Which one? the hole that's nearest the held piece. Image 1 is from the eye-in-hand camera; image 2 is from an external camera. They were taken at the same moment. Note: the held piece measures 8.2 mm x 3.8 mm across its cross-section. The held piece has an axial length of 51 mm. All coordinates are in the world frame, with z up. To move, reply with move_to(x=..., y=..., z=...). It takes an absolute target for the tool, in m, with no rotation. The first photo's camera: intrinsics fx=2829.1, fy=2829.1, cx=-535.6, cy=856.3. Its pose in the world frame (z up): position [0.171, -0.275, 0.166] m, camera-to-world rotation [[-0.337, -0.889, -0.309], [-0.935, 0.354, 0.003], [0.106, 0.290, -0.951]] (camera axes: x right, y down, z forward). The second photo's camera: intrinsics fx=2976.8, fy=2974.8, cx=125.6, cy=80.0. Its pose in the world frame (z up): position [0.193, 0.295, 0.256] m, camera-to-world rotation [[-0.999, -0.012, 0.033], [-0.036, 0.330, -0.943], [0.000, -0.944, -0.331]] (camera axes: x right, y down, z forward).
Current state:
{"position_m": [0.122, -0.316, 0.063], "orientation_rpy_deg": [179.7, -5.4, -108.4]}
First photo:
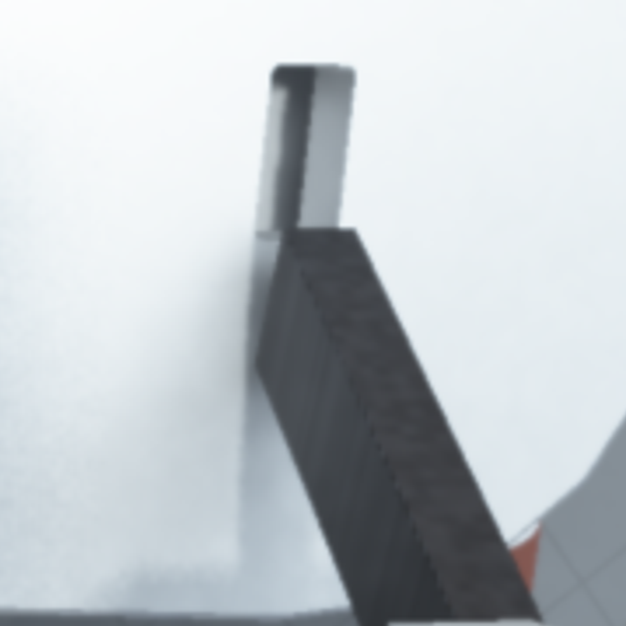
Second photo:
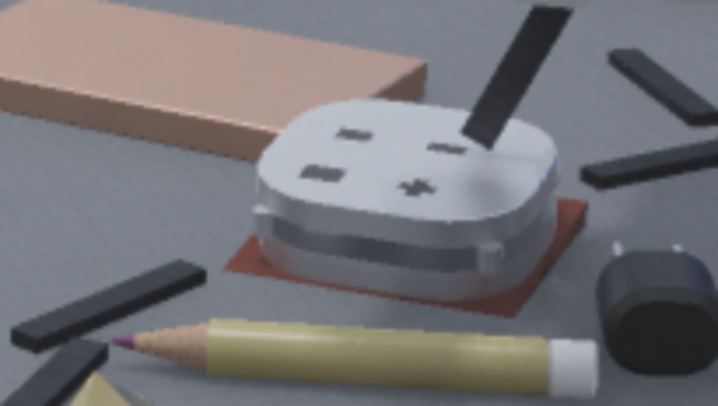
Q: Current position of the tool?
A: [0.122, -0.316, 0.063]
